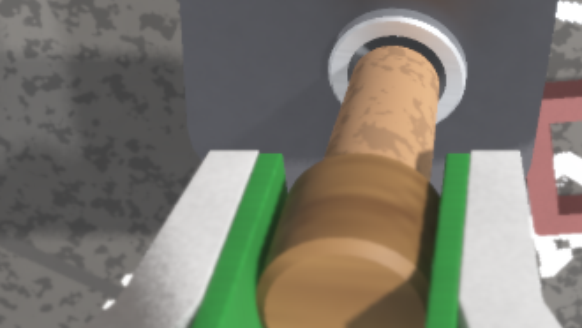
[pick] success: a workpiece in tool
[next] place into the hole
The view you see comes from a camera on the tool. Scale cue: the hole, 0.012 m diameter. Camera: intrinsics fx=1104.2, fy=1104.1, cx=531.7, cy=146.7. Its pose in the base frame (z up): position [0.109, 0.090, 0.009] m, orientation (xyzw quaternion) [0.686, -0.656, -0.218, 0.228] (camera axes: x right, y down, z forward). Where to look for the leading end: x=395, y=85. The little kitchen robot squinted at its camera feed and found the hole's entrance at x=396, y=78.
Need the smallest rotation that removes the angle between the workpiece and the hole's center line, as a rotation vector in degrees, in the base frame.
[0, -4, 0]

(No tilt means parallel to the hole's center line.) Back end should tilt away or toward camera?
away

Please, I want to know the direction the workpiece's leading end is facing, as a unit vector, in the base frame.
[-0.08, 0.00, -1.00]

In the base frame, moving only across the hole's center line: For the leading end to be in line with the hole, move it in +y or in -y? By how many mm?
0.0 mm

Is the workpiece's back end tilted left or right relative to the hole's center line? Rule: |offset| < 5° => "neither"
neither

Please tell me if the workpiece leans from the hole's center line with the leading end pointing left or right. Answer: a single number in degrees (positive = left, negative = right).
-1.0

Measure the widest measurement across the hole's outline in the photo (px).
100 px

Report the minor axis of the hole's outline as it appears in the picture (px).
82 px

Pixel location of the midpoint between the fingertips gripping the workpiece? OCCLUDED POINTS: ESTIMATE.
x=370, y=214

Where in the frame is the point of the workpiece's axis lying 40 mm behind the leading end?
x=348, y=303

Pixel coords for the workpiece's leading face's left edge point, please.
x=351, y=76

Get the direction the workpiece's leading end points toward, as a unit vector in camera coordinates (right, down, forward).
[0.00, -0.54, 0.84]

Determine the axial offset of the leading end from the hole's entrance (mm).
1.7 mm

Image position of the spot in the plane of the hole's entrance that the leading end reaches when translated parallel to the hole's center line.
x=396, y=77
